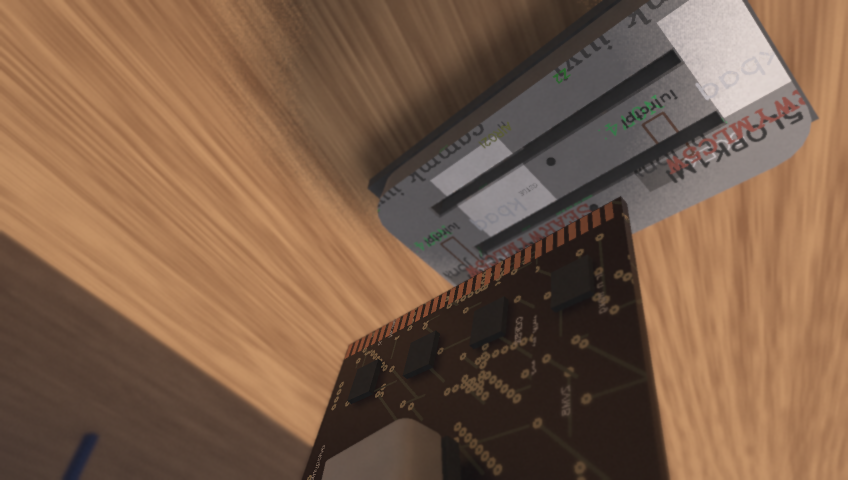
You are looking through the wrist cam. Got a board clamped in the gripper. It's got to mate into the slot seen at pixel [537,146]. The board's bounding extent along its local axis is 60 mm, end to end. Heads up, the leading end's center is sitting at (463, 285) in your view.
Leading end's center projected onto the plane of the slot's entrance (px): (487, 154)

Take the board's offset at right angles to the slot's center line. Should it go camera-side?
Yes.

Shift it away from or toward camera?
Toward

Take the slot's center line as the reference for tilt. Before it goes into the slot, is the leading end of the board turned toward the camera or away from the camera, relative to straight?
away
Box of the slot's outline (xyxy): [430, 49, 681, 216]

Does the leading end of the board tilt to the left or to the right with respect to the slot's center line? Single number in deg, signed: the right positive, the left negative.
0
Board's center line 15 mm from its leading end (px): (450, 356)
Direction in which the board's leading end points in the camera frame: [0.18, -0.65, 0.74]
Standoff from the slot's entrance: 39.5 mm

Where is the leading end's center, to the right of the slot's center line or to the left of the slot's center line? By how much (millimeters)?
Left, 10.6 mm
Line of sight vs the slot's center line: 33°
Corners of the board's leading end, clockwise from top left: (352, 342), (614, 198), (620, 205), (358, 346)
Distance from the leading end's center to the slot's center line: 11.1 mm
